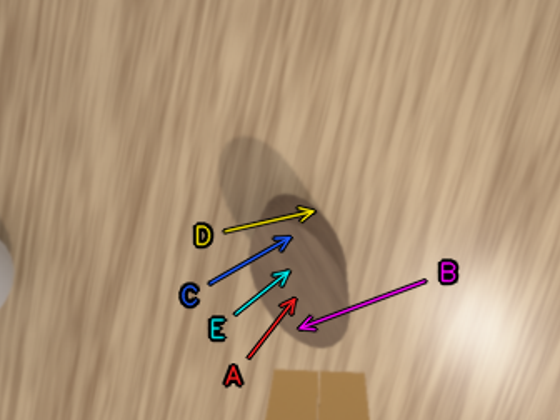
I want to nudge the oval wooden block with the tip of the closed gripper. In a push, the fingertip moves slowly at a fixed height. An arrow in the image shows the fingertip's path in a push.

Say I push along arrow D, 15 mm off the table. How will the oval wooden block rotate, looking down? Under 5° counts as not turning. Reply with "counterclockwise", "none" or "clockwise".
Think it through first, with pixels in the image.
The push goes from [225, 231] to [312, 211].
In the image, it goes mostly right.
The center of mass is at [302, 266]. Projected to the push's height, it's at [303, 260].
The push's line passes above the center of mass.
Pushing right, above the center of mass, turns it clockwise.
Answer: clockwise
